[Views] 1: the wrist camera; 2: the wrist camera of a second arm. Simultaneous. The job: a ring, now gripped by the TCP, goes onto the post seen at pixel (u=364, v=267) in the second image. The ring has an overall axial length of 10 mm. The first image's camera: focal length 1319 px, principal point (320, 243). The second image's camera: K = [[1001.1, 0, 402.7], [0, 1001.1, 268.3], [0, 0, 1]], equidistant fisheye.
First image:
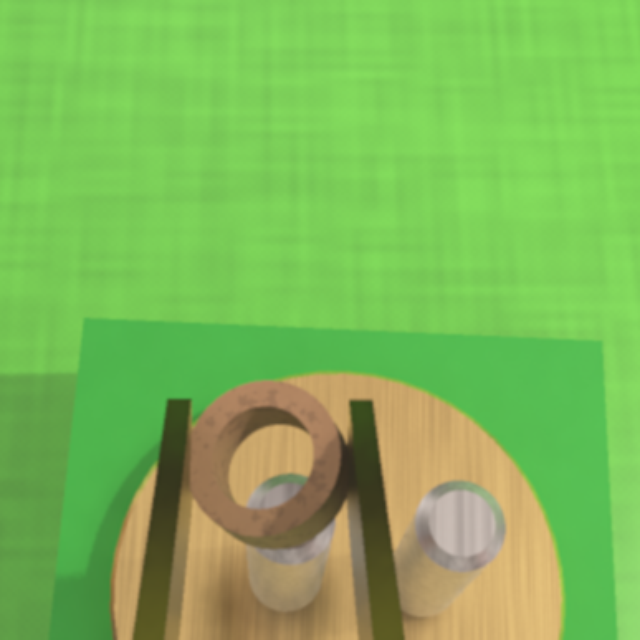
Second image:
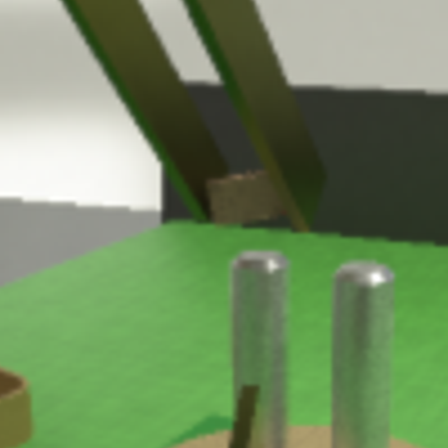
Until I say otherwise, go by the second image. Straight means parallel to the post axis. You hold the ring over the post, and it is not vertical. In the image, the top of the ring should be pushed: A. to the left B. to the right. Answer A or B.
B
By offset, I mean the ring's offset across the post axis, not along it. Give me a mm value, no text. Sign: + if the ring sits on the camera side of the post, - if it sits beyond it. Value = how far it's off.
-16.0
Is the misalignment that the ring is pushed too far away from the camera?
Yes
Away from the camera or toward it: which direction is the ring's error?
Away from the camera.
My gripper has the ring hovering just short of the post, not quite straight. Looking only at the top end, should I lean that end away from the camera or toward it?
Toward the camera.
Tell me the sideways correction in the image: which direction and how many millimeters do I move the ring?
Right, 24.4 mm
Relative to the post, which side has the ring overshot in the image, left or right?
Left
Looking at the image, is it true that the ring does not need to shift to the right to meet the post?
No
